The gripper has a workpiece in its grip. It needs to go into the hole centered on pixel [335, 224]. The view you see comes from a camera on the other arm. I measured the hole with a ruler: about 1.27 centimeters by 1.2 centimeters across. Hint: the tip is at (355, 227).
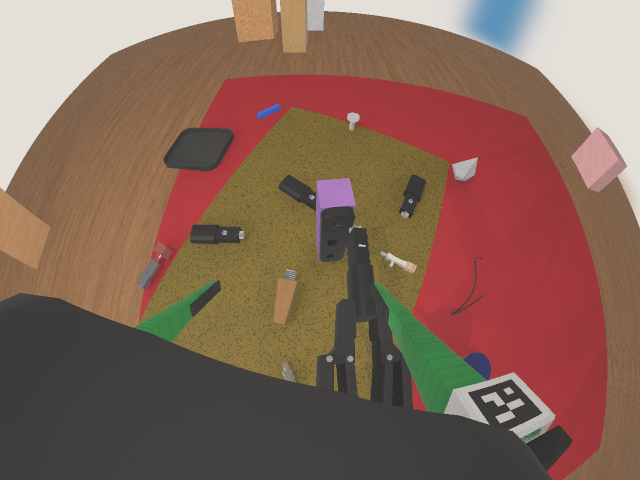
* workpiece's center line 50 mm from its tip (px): (360, 278)
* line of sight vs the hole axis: 63 deg
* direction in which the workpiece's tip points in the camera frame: [-0.01, -0.87, 0.49]
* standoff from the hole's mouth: 7 mm
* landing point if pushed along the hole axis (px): (354, 221)
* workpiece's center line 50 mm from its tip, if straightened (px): (365, 279)
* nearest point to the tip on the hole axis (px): (336, 231)
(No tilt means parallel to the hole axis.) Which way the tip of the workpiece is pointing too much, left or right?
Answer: It points too much to the right.
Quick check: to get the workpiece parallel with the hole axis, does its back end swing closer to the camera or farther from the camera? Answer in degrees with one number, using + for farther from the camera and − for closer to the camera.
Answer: 6
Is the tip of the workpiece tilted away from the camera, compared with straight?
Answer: Yes
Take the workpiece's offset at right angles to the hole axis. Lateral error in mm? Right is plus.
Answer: 18 mm
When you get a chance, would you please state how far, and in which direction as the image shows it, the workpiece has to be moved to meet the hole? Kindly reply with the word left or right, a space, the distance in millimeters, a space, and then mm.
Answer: left 18 mm
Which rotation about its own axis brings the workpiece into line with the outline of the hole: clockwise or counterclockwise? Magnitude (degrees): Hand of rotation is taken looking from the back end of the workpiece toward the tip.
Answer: Unclear from this view: somewhere between 11 deg clockwise and 26 deg counterclockwise. A closer look or another angle would help.
